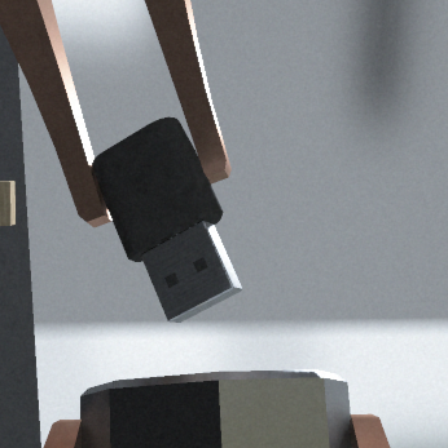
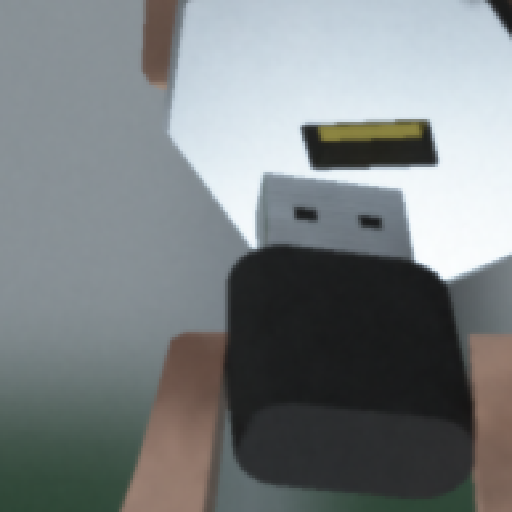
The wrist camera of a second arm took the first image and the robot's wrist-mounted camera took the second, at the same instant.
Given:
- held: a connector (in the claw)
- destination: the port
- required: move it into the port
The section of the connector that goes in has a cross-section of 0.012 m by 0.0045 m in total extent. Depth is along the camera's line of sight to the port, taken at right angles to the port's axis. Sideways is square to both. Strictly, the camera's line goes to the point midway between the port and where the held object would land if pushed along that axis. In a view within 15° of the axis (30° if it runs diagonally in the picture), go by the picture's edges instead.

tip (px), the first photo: (205, 306)
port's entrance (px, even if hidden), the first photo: (209, 382)
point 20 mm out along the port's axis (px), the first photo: (203, 256)
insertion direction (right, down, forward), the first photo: [0.06, 0.97, -0.24]
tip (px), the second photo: (328, 201)
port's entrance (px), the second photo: (369, 145)
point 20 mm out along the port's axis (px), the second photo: (301, 276)
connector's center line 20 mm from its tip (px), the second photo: (345, 355)
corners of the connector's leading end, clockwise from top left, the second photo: (262, 170), (403, 187), (393, 231), (253, 214)
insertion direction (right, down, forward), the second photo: [0.28, -0.45, 0.85]
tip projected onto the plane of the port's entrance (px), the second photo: (366, 130)
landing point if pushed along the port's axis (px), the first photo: (209, 381)
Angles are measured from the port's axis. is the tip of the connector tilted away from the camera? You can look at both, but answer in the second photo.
yes
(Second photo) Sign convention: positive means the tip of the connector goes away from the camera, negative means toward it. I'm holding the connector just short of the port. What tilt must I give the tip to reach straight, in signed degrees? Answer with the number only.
-9
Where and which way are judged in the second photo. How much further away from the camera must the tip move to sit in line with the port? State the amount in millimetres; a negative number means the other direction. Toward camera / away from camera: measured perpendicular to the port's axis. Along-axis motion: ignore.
1
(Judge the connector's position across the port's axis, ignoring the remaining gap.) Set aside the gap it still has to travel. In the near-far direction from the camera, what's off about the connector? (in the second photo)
It's too near the camera.
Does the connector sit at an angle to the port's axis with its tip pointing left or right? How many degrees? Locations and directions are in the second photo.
left, 18 degrees
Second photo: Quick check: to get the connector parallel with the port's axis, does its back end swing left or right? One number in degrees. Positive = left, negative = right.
18
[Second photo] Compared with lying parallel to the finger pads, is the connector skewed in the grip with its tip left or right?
left
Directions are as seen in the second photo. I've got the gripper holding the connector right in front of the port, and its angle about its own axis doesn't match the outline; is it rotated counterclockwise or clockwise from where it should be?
It's rotated 24° clockwise from where it should be.
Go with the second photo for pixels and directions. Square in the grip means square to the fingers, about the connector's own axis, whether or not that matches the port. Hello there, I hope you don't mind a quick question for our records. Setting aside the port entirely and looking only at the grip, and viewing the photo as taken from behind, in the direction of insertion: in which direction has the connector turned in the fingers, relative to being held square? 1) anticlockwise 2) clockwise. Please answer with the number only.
2
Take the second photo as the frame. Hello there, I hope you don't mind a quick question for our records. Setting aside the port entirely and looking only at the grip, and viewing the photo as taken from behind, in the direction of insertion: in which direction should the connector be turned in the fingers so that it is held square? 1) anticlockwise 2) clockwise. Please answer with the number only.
1
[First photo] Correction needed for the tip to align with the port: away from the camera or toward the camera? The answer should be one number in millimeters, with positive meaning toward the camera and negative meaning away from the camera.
-2
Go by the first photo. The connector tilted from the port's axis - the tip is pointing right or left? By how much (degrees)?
right, 20 degrees
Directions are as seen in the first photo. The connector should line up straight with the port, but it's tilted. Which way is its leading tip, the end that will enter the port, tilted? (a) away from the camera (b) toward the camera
b
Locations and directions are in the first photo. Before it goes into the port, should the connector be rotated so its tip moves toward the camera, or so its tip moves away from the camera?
It should be rotated so its tip moves away from the camera.
